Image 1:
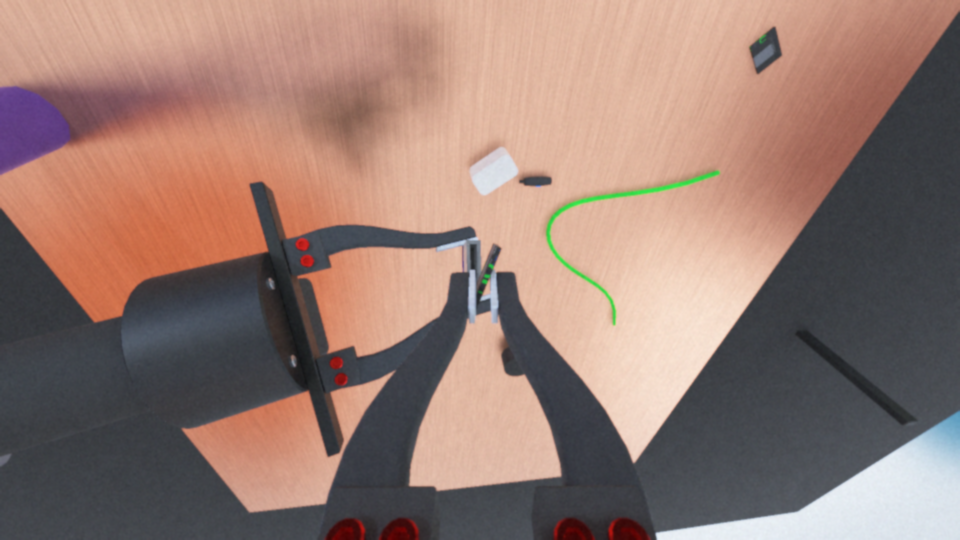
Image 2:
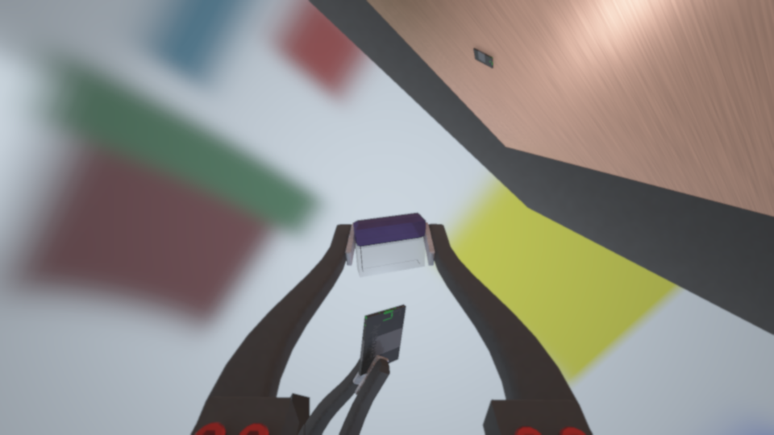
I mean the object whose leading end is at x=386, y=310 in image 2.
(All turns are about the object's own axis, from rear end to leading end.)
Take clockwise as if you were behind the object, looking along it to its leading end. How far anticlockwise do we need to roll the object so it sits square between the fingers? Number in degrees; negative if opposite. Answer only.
23
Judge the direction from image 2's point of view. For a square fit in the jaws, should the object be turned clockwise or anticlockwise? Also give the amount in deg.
23 deg clockwise
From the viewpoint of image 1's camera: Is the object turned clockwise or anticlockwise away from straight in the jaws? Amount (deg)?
23 deg clockwise
